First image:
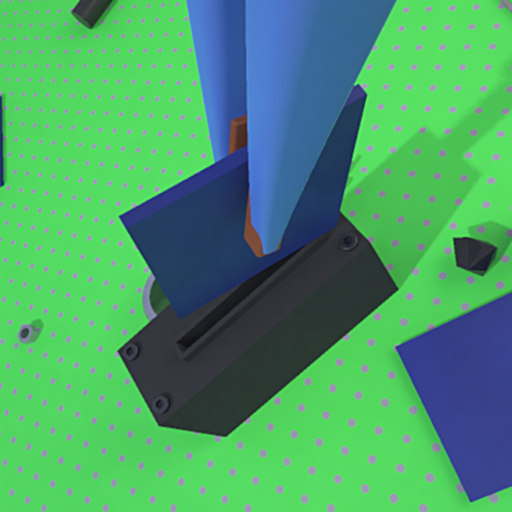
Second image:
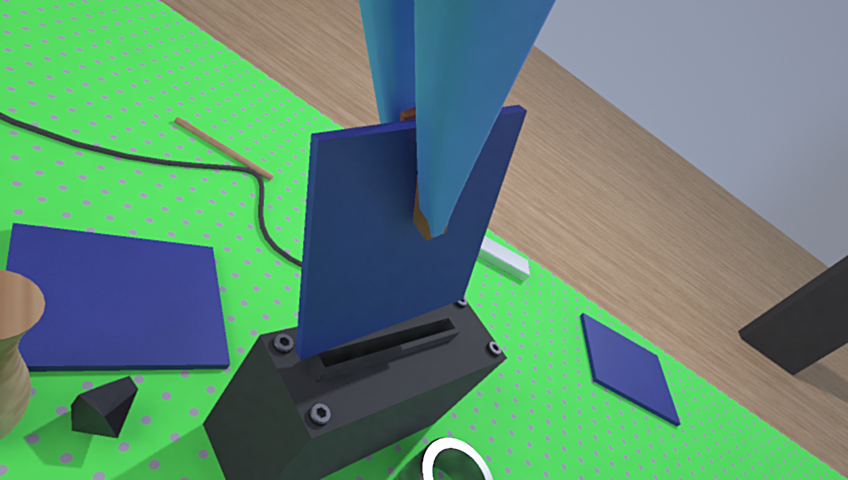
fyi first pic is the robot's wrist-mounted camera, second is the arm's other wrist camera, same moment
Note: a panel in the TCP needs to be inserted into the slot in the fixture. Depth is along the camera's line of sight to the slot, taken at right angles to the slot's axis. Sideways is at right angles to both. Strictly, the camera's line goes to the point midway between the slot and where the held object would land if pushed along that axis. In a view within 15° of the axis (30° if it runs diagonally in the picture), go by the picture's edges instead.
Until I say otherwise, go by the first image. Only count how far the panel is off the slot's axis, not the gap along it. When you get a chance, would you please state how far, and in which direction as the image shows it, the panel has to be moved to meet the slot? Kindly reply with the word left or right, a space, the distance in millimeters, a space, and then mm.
left 9.0 mm
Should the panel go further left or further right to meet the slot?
left
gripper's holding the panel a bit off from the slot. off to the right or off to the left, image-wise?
to the right
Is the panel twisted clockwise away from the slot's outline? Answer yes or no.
Yes
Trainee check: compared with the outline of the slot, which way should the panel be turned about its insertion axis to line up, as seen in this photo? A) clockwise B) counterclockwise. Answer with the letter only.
B
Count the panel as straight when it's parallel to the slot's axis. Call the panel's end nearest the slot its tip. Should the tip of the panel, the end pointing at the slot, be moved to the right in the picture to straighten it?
Yes
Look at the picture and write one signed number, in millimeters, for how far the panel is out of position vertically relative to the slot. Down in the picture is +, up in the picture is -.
-3.9 mm
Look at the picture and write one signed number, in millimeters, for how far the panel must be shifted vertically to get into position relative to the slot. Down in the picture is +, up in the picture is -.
+3.9 mm
